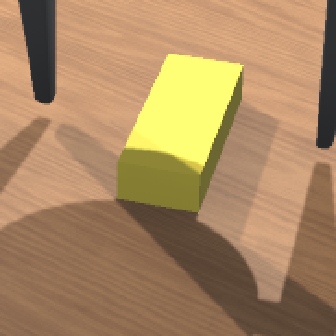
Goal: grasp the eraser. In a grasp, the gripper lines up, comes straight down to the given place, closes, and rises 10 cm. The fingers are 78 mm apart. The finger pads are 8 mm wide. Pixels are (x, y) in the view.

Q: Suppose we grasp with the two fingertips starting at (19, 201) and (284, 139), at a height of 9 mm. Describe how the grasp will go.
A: It slips out as the fingers close.
